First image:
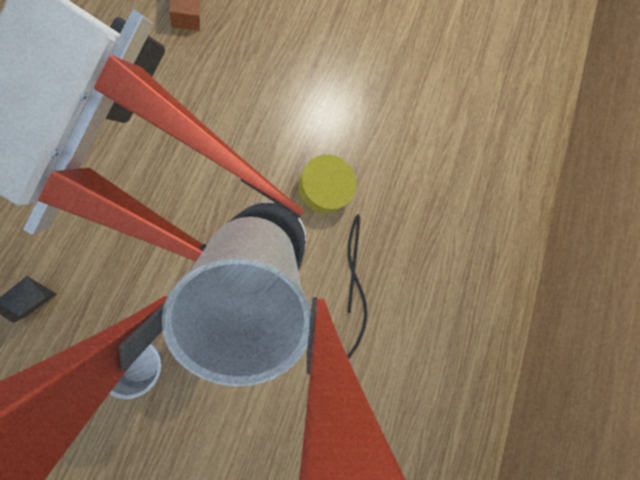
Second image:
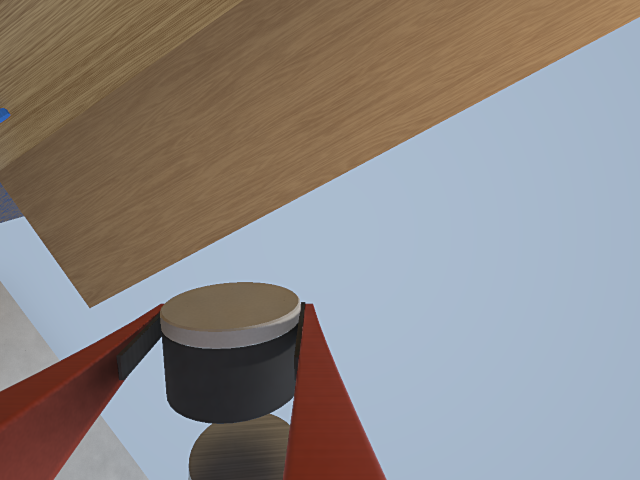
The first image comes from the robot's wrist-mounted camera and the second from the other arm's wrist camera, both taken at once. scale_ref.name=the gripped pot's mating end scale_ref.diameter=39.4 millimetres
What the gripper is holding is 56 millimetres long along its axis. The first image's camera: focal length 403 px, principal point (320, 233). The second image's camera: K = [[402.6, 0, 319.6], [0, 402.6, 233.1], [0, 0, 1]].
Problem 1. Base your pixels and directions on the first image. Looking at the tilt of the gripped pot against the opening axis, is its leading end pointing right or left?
Left

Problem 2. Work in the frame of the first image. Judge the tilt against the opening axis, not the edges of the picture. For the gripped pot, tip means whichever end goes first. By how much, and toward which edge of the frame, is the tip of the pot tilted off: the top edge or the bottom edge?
9° toward the top edge

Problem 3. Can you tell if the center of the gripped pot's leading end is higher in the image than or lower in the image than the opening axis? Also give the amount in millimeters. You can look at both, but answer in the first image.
Higher, 3.7 mm

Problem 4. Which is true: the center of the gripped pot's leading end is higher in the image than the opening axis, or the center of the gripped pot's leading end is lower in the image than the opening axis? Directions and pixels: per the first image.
Higher
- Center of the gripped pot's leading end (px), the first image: (251, 257)
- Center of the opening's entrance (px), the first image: (260, 251)
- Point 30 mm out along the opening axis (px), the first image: (249, 267)
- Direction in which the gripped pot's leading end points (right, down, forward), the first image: [-0.08, -0.35, 0.93]
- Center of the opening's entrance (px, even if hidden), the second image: (236, 382)
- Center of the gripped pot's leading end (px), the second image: (247, 453)
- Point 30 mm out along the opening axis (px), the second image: (239, 459)
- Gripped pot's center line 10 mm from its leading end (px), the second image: (247, 474)
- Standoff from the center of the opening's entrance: 26.2 mm
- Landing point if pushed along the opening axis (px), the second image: (244, 385)
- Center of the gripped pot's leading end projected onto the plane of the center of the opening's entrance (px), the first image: (260, 244)
